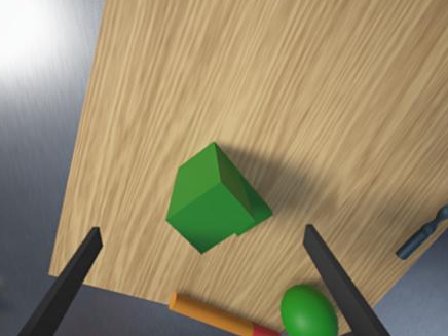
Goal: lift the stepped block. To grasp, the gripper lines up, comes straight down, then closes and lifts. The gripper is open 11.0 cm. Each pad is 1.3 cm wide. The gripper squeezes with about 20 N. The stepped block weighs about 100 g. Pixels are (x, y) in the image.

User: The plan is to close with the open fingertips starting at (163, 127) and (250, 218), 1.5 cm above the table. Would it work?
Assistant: Yes.
